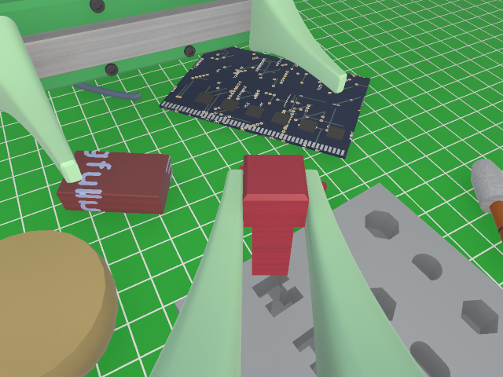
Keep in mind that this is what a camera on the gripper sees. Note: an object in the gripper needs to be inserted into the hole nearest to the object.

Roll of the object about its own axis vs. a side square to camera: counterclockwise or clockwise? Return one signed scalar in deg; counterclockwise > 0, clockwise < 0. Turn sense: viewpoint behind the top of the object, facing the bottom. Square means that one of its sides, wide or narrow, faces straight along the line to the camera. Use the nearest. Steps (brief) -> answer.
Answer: Across its bottom, its midline runs from x=251, y=260 to x=286, y=260
Square to the camera, that would run from x=251, y=258 to x=286, y=261
So it's rolled about 5° counterclockwise
=> 5
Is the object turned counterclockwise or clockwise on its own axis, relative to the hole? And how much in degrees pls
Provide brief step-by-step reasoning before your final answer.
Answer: Across its bottom, its midline runs from x=251, y=260 to x=286, y=260
Matched to the hole, that would run from x=254, y=268 to x=282, y=251
So it's rolled about 34° clockwise
=> Clockwise, 34°
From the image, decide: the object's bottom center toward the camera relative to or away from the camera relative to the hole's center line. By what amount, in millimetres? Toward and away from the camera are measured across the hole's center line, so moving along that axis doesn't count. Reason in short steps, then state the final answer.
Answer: Bottom at x=269, y=260, hole at x=277, y=292
Gap along the axis ≈ 11.9 mm
Pushed straight in, it lands at x=266, y=278
Its miss has a component of 11.3 px away from the camera
Scale that way ≈ 2.96 px/mm
Offset = 11.3 / 2.96 = 3.8 mm
=> Away, 3.8 mm
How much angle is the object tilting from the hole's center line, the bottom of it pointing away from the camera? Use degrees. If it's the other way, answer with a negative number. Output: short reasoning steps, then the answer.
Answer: If it were straight, the object would be seen about 30° from end-on
It's seen about 32° from end-on
Its top leans 32 - 30 = 2° away from the camera, so its bottom points toward the camera
=> -2
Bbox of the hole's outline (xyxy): [253, 270, 302, 315]
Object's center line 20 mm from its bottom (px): x=271, y=218
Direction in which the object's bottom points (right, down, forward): [0.00, 0.67, 0.74]
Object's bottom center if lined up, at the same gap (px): x=280, y=274
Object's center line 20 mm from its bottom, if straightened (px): x=273, y=220
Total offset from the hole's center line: 5.4 mm
